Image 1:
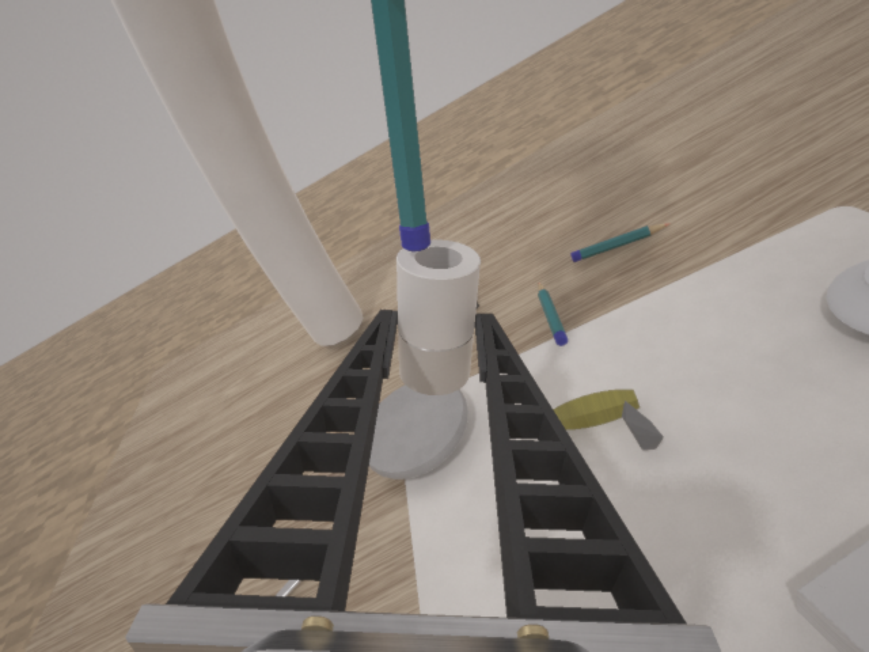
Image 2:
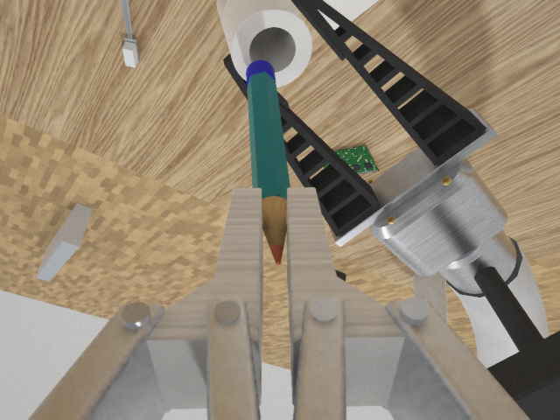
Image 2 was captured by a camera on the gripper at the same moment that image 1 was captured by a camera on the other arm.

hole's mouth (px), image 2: (272, 50)
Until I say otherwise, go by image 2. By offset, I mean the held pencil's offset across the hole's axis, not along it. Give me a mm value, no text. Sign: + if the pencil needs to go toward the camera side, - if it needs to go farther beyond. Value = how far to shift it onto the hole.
3.4
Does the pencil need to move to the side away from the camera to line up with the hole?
No
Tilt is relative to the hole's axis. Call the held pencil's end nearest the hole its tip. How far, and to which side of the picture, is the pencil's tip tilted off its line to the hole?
7° to the right
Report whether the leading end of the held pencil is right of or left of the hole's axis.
left
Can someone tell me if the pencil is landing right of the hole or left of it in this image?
It's landing left of it.
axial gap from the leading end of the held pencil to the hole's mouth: 4.2 mm
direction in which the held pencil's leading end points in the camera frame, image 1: [0.09, 0.84, 0.54]
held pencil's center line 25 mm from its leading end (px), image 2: (263, 109)
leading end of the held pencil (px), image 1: (416, 246)
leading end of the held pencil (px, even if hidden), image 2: (260, 72)
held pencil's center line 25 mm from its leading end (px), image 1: (408, 174)
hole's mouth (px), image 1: (438, 257)
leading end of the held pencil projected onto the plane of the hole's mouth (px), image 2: (258, 66)
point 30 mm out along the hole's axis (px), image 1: (441, 172)
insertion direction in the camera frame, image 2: [-0.20, -0.65, 0.73]
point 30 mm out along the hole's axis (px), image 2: (290, 90)
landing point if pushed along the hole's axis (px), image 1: (416, 257)
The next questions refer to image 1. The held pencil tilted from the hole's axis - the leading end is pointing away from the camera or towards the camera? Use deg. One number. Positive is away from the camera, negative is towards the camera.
-3
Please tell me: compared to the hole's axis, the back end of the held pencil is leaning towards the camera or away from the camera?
away
